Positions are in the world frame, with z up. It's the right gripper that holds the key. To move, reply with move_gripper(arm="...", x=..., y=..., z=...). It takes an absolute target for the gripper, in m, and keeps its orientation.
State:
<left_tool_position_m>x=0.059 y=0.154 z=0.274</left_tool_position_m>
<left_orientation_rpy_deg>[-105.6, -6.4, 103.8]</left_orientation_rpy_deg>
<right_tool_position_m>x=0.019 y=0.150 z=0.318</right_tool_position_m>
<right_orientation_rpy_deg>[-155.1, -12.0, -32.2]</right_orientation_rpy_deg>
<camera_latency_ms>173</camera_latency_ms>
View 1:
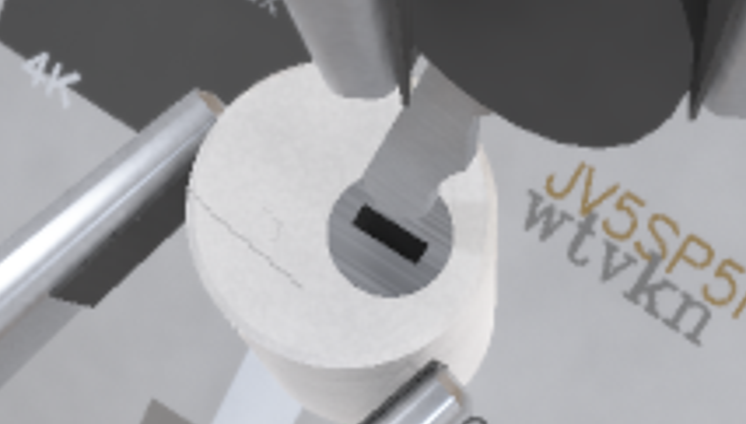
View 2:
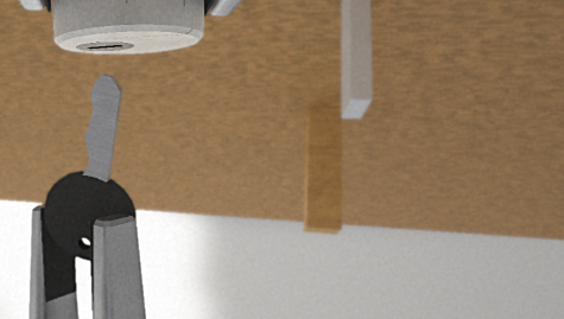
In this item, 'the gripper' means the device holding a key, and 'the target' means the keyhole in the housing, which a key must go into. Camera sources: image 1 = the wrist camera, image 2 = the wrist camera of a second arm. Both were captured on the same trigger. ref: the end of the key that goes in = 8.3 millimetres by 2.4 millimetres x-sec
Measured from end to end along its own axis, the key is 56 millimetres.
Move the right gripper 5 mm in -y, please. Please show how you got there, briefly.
Now at x=0.019 y=0.150 z=0.318
Move by x=0.000 y=-0.005 z=0.000
x: 0.019 + 0.000 = 0.019
y: 0.150 - 0.005 = 0.145
z: 0.318 + 0.000 = 0.318
So: move_gripper(arm="right", x=0.019, y=0.145, z=0.318)
